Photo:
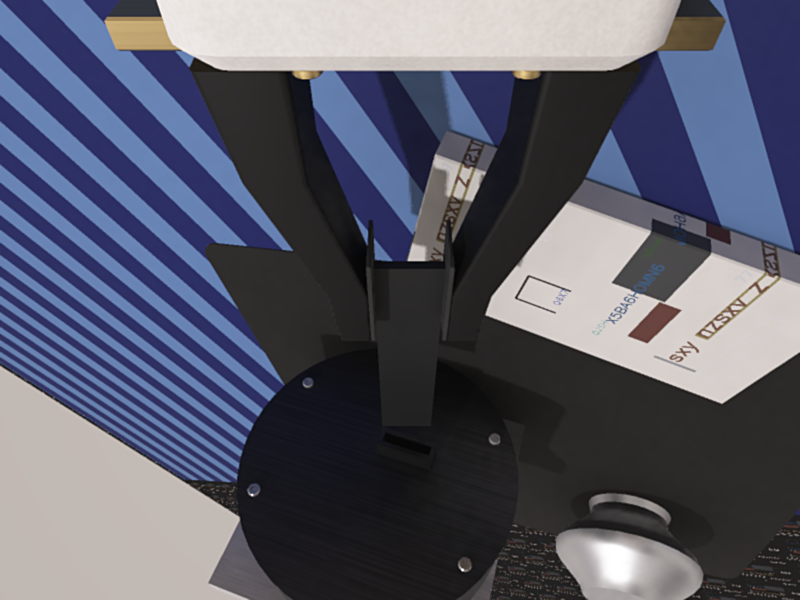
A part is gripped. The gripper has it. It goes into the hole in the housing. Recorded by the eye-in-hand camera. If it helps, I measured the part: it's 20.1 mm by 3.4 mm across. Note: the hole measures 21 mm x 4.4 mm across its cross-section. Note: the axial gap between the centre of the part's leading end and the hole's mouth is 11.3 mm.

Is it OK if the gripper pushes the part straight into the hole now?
No. Turn the part 18 deg clockwise, as seen from its tail end. Move the part 4.3 mm closer to the camera. Then slide it straight in.
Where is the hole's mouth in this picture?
(407, 443)
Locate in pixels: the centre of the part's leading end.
(406, 422)
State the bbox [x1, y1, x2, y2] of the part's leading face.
[382, 418, 430, 426]
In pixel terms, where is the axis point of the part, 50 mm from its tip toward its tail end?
(407, 356)
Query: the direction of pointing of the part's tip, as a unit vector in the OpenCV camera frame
[0.00, 0.63, 0.77]
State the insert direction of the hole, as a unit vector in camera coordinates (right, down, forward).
[0.00, 0.63, 0.77]
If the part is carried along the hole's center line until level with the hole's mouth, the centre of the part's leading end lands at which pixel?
(406, 434)
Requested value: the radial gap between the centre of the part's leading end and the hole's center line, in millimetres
4.3 mm
